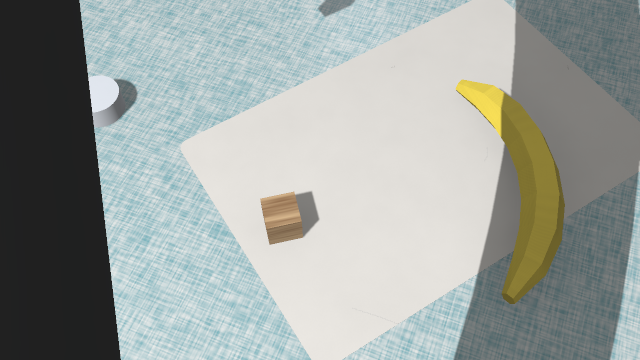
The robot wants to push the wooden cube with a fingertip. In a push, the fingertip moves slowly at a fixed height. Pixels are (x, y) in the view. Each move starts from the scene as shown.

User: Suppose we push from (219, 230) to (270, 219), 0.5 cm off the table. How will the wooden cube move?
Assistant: It slides, and turns clockwise by about 30° (seen from above).

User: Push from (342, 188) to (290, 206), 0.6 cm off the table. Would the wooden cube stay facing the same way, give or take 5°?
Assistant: No

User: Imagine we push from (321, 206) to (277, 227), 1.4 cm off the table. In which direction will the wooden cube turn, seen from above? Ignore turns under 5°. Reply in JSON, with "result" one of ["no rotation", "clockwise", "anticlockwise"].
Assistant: {"result": "clockwise"}
